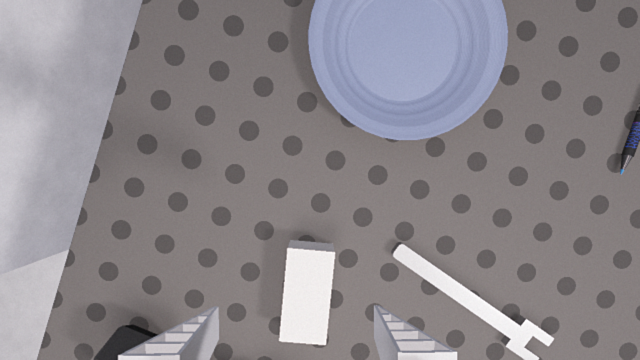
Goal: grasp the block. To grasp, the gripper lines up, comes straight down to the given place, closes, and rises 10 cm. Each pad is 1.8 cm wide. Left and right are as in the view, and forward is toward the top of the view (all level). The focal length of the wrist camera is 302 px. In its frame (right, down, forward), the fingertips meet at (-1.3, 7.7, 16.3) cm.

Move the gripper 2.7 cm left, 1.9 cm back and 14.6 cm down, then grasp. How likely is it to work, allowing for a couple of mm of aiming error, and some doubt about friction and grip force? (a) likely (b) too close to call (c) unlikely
c
